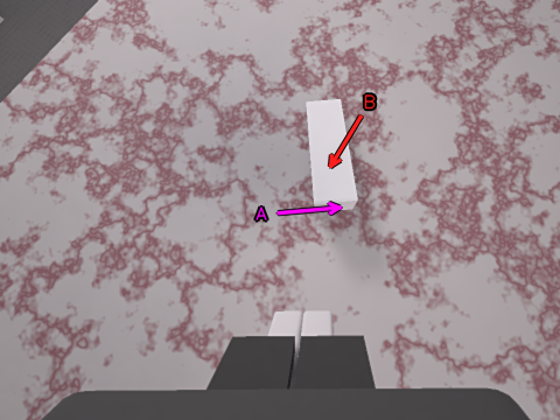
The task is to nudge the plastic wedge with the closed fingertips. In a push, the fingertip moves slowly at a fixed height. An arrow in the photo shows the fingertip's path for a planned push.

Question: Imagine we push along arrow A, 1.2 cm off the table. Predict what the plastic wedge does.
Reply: It slides, and turns counterclockwise by about 40° (seen from above).
